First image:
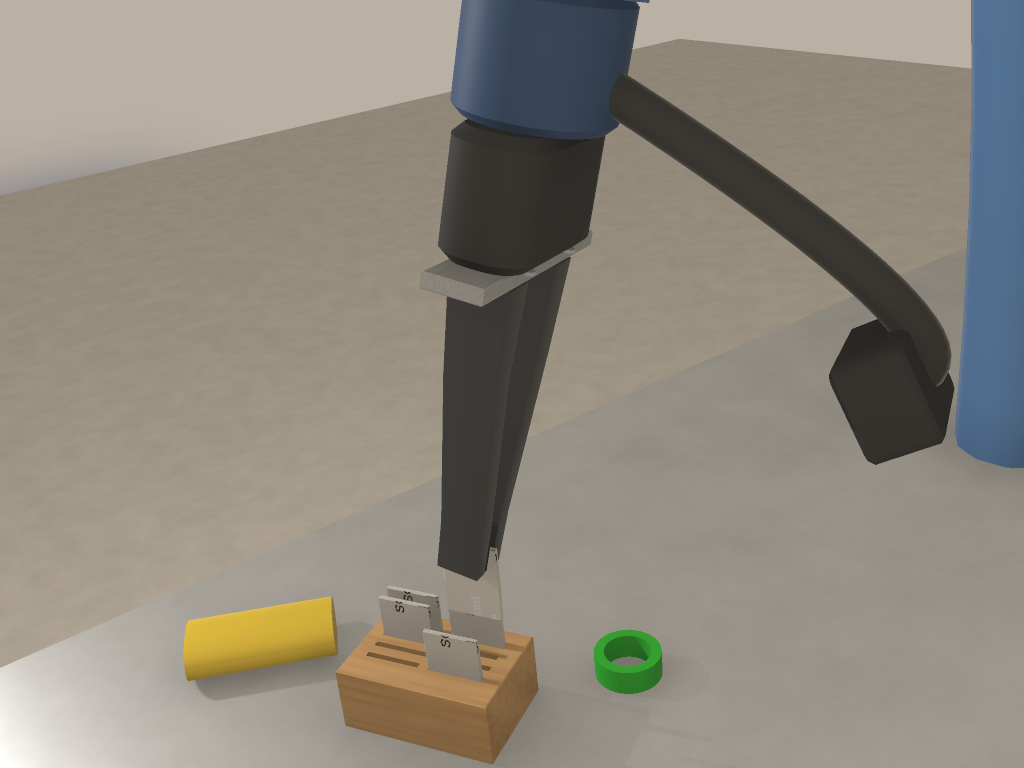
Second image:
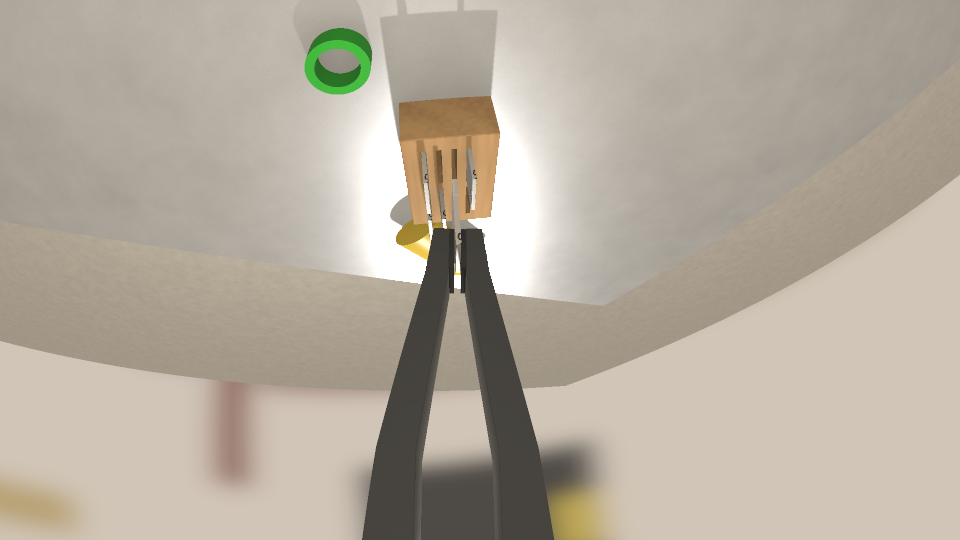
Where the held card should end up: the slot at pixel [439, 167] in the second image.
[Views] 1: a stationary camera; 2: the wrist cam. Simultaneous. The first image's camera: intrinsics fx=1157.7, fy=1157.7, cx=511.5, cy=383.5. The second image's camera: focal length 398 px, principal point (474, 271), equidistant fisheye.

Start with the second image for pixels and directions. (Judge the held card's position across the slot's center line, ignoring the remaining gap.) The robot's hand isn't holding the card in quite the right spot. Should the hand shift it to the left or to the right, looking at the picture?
It should shift it to the left.
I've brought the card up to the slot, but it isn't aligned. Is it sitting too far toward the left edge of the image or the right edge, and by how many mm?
The right edge, 5.1 mm
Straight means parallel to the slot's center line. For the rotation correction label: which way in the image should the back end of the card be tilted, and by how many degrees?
Right, 3°
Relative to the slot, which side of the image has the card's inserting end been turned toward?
Right
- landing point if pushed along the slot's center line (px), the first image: (481, 662)
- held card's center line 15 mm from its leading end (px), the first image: (472, 581)
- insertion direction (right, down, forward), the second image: [-0.13, -0.88, 0.45]
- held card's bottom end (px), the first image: (475, 614)
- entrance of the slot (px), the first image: (471, 652)
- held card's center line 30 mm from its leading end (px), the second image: (457, 255)
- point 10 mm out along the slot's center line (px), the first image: (468, 632)
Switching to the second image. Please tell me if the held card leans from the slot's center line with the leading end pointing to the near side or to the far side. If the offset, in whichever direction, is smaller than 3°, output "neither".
neither
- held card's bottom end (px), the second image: (454, 196)
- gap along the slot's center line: 24.4 mm
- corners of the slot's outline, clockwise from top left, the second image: (435, 150), (441, 150), (443, 183), (438, 183)
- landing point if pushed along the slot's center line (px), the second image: (449, 156)
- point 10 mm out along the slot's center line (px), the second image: (441, 182)
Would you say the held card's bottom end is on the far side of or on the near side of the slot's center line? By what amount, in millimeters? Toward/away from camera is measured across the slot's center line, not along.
near side, 7.0 mm
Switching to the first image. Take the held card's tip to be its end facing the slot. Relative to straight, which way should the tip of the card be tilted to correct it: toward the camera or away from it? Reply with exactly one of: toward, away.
away
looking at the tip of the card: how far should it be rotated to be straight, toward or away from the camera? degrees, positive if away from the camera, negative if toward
+3°
